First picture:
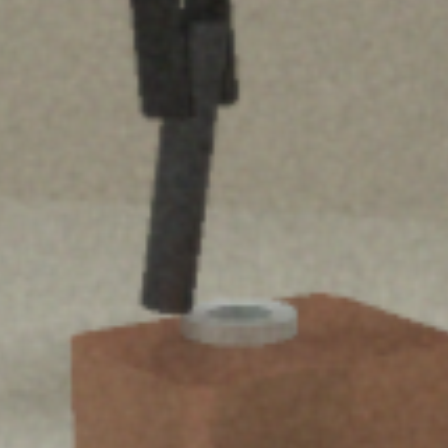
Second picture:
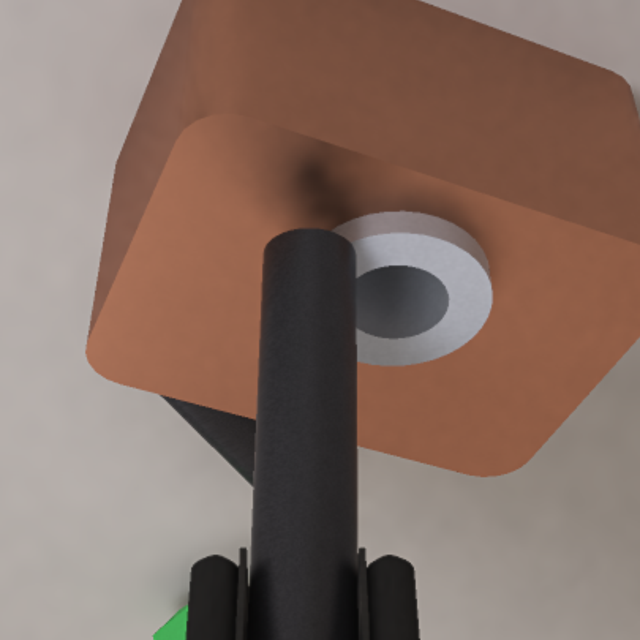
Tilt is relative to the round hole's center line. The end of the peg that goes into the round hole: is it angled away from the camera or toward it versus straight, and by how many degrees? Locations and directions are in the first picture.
Away from the camera, 5.9°
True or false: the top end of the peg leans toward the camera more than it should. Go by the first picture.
True
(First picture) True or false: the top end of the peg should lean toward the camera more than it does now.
False
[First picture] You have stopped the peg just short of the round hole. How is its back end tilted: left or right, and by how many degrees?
Right, 7.4°
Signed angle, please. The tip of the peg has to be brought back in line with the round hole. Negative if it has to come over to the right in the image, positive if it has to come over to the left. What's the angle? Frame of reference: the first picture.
-7.4°
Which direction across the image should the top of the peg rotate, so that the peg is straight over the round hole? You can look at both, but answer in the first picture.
Left
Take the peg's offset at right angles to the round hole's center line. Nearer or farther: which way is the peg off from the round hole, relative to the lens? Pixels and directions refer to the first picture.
Nearer
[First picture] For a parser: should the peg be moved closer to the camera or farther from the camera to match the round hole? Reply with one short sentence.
It should be moved farther from the camera.
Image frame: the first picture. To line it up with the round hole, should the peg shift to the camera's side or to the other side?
the other side
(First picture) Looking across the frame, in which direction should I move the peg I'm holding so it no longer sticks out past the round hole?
To the right.
